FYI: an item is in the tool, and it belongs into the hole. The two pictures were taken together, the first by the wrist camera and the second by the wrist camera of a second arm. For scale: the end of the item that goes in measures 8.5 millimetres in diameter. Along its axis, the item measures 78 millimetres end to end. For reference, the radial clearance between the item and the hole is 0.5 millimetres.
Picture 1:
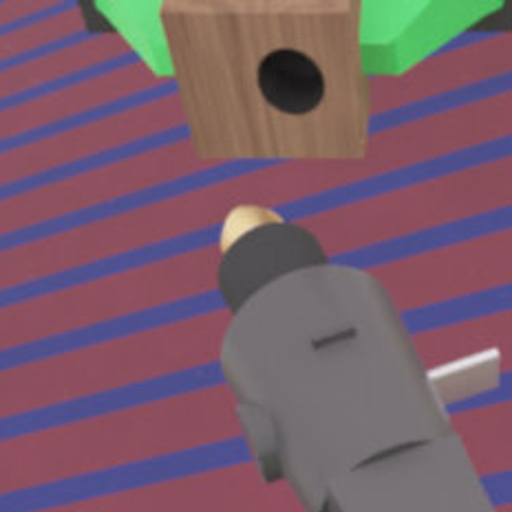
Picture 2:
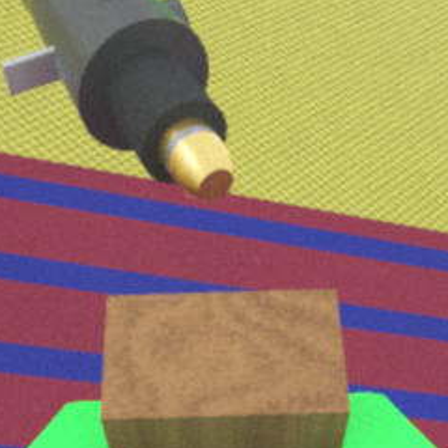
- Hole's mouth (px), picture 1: (291, 82)
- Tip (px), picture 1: (246, 224)
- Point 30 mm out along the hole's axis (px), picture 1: (266, 220)
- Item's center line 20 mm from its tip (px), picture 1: (301, 325)
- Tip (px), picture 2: (215, 185)
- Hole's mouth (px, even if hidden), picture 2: (194, 344)
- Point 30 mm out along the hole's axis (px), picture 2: (192, 168)
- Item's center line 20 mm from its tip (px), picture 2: (155, 103)
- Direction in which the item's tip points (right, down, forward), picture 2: [0.46, 0.76, -0.46]
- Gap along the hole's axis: 28.4 mm
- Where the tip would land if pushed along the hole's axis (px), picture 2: (220, 351)
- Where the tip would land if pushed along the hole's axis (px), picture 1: (271, 94)

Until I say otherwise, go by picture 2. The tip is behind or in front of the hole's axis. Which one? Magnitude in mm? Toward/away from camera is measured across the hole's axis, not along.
1.7 mm behind

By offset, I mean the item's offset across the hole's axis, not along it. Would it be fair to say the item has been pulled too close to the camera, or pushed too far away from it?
pushed

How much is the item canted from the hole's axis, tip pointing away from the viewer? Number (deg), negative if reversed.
-1

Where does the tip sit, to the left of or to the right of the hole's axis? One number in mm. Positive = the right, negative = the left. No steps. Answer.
3.2

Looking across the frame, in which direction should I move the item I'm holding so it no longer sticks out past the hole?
To the left.

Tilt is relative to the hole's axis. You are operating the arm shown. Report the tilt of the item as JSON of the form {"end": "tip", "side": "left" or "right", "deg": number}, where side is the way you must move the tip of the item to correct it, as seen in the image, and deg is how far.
{"end": "tip", "side": "left", "deg": 26}
